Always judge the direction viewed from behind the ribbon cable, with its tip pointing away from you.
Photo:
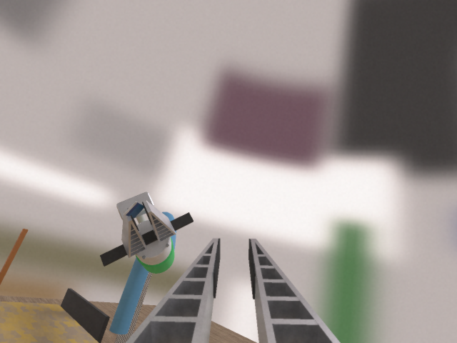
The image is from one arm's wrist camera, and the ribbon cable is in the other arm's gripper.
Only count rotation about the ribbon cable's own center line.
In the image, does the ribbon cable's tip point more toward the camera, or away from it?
Toward
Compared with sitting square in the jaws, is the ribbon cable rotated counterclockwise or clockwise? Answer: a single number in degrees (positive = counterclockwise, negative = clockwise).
-20
